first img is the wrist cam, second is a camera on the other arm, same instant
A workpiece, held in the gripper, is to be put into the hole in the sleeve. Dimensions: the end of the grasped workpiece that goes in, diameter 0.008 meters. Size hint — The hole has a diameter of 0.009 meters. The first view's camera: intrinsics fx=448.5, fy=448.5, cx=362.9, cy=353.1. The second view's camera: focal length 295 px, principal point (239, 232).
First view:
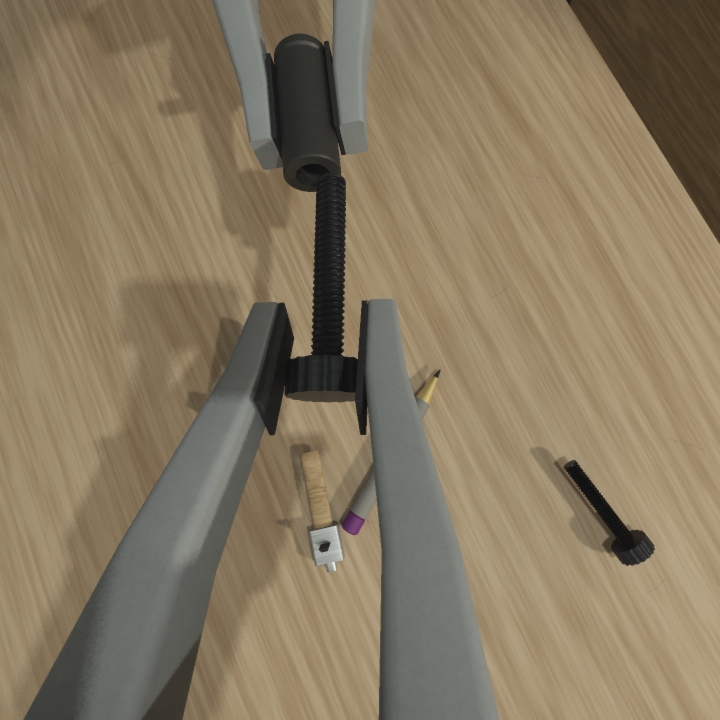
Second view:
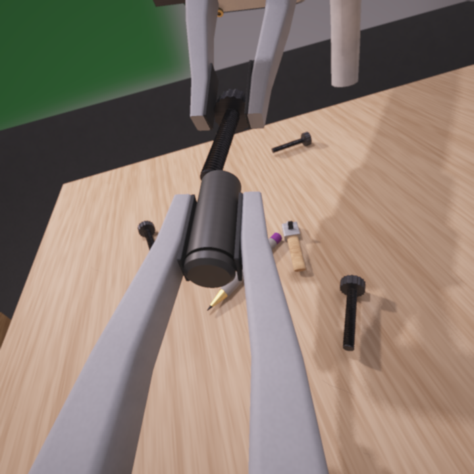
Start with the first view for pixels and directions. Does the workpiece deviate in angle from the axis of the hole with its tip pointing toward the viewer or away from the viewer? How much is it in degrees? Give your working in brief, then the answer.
Tip at (331, 181)
50 mm back along its center line: (327, 369)
If it were straight, that would be at (352, 366)
The difference has a component of 1.1 px away from the viewer
At about 0.97 px/mm, that's 1.1 / 0.97 = 1.1 mm
Its rear end leans asin(1.1 / 50) = 1° that way, so its tip points toward the viewer
So: Toward, 1 degree
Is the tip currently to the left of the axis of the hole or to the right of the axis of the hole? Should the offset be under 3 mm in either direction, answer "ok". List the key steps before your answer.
Tip at (331, 181), hole at (312, 175)
Gap along the axis ≈ 3.4 mm
Pushed straight in, it lands at (330, 169)
Its miss has a component of 17.9 px to the right
Scale that way ≈ 3.79 px/mm
Offset = 17.9 / 3.79 = 4.7 mm
So: Right
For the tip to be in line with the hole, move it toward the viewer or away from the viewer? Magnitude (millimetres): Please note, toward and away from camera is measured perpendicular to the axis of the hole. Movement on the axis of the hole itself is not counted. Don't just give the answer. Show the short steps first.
The first view: tip at (331, 181), hole at (312, 175)
The second view: tip at (209, 178), hole at (221, 185)
Let g be the gap along the axis, d the offset away from the first view's camera, and s the offset to the right in the first view
s ≈ 4.7 mm
In the first view it looks 1.8 mm out along the axis: 0.8 g + 0.6 d - 0.01 s = 1.8
In the second view it looks 2.0 mm out along the axis: 0.65 g - 0.7 d - 0.29 s = 2.0
Solving: g = 3.5 mm, d = -1.6 mm
So: Away, 1.6 mm
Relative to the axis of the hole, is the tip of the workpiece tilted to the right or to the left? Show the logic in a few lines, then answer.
Tip at (331, 181)
50 mm back along its center line: (327, 369)
If it were straight, that would be at (352, 366)
The difference has a component of 25.1 px to the left
At about 4.29 px/mm, that's 25.1 / 4.29 = 5.9 mm
Its rear end leans asin(5.9 / 50) = 7° that way, so its tip points to the right
So: Right
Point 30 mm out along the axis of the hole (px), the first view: (323, 278)
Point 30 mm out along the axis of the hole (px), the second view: (227, 141)
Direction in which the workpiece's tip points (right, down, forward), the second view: [-0.17, 0.75, -0.64]
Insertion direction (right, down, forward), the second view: [-0.05, 0.76, -0.65]
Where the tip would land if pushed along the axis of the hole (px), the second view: (208, 184)
